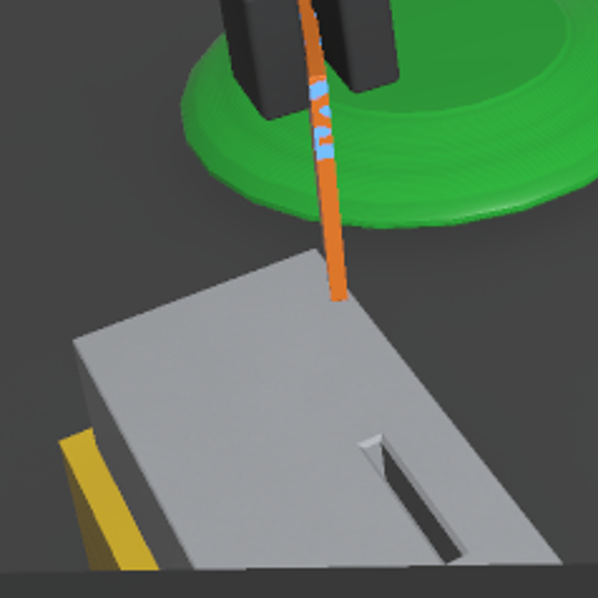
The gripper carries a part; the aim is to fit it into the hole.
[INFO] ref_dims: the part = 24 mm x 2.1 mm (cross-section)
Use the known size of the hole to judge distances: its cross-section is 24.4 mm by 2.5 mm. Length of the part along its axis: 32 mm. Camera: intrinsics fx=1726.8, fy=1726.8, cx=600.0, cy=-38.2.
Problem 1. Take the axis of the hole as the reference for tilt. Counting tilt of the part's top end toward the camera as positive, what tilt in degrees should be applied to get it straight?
4°

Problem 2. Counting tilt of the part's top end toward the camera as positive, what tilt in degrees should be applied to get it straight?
4°

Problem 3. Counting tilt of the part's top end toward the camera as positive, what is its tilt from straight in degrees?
-4°

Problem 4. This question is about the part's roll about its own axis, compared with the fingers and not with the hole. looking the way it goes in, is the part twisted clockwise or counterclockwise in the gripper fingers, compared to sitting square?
clockwise

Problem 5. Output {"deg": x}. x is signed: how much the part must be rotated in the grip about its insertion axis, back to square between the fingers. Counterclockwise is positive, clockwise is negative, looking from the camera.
{"deg": 15}

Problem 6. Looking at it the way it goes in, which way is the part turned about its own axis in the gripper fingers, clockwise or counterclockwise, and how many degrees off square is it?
15° clockwise

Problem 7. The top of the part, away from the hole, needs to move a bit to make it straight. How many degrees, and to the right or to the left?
2° to the left

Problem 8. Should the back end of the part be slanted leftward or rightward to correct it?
It should be slanted leftward.

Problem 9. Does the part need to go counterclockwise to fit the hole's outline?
Yes

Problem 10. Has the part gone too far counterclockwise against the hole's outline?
No

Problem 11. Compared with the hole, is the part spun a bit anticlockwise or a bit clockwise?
clockwise

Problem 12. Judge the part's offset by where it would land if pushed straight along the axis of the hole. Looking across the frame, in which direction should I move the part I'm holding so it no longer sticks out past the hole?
To the right.

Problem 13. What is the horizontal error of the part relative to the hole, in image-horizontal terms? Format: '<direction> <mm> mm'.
left 6.2 mm

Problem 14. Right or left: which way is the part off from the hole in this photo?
It's off to the left.

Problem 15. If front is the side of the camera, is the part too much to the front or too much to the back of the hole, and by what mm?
Too much to the back, 16.7 mm.
